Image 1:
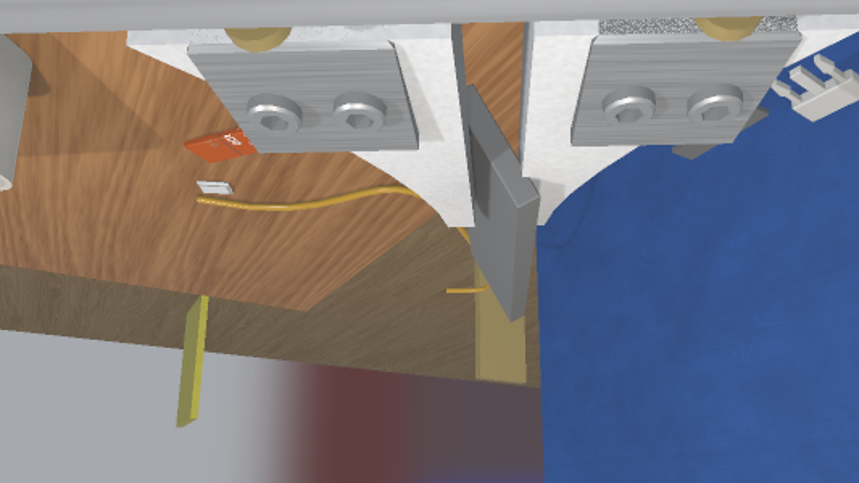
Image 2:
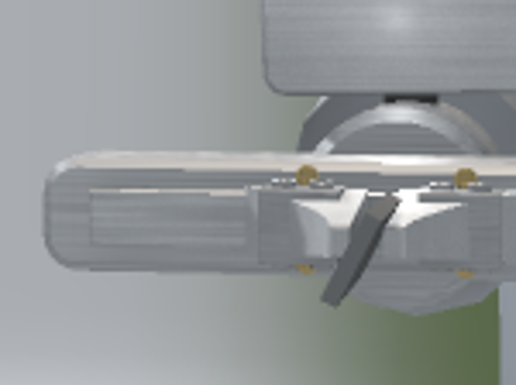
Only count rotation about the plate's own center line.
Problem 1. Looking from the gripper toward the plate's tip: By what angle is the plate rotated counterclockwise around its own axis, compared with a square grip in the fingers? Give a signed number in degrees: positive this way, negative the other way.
27.5
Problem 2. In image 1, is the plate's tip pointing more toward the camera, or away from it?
away
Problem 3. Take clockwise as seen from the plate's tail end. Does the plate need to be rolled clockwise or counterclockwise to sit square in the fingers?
clockwise
